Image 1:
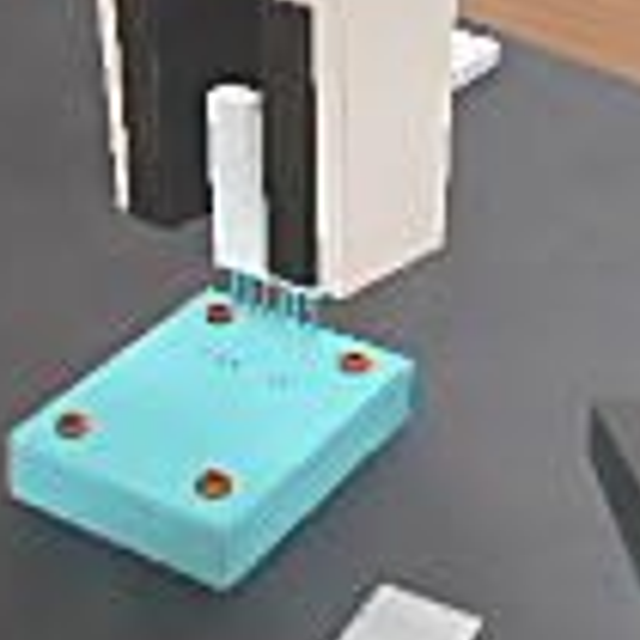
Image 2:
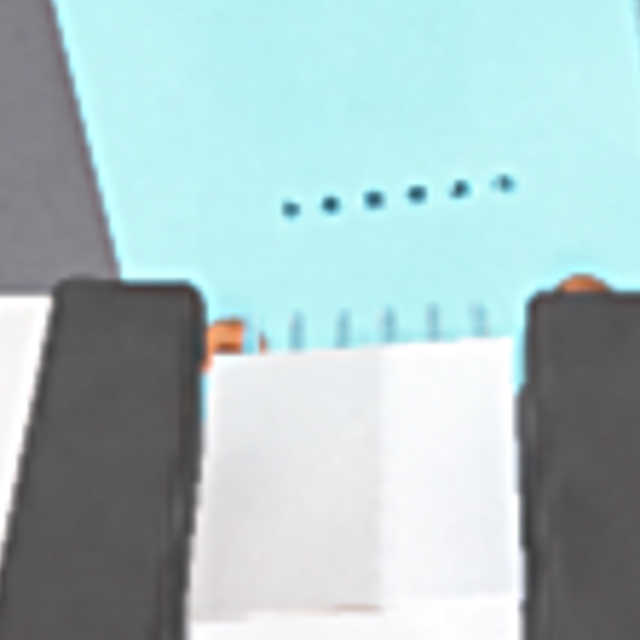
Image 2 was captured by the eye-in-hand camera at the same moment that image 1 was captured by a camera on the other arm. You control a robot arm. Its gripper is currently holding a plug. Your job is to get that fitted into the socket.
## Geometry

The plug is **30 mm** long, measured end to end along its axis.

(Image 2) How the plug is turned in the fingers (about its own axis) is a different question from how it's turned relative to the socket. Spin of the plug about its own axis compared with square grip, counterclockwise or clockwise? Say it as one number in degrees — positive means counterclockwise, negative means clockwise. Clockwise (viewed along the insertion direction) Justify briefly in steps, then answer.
Across its tip, its midline runs from (247, 320) to (482, 306)
Square in the fingers, that would run from (247, 310) to (482, 315)
So it's rolled about 5° counterclockwise
=> +5
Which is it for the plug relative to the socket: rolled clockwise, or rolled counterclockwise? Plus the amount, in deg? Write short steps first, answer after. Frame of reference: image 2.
Across its tip, its midline runs from (247, 320) to (482, 306)
Matched to the socket, that would run from (249, 331) to (481, 294)
So it's rolled about 6° clockwise
=> 6° clockwise
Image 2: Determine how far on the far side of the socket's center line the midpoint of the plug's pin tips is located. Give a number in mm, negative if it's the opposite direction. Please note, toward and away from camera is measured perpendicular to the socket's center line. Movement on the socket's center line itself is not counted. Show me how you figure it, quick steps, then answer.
Image 2: tip at (365, 313), socket at (396, 198)
Image 1: tip at (274, 319), socket at (244, 367)
Let g be the gap along the axis, d the offset away from image 2's camera, and s the offset to the right in image 2
s ≈ -0.8 mm
In image 2 it looks 6.6 mm out along the axis: 0.5 g + 0.87 d = 6.6
In image 1 it looks 6.2 mm out along the axis: 0.84 g + 0.35 d + 0.42 s = 6.2
Solving: g = 6.1 mm, d = 4.1 mm
=> +4.1
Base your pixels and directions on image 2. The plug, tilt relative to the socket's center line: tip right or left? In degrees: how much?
4° left
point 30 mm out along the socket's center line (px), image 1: (249, 158)
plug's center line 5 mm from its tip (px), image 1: (273, 285)
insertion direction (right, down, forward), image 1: [-0.01, 0.87, 0.50]
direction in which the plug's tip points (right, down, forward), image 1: [0.05, 0.88, 0.47]
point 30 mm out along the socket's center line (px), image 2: (352, 498)
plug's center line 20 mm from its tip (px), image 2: (359, 516)
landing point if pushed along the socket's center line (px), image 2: (374, 258)
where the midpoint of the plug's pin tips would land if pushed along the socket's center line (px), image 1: (273, 359)
